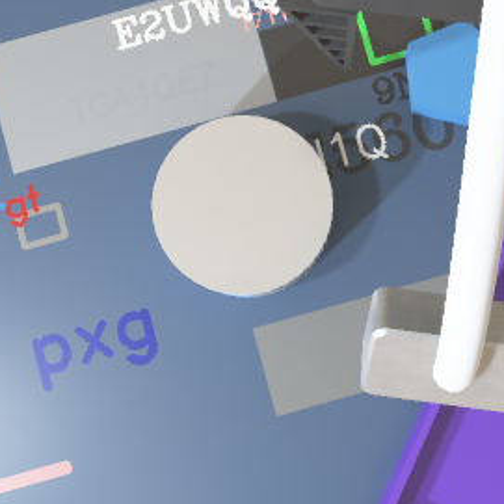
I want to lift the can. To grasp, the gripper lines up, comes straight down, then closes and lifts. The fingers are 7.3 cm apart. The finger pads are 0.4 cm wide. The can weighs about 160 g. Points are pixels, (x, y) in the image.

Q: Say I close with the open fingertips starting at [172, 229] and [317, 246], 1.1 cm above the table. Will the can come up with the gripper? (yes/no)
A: no
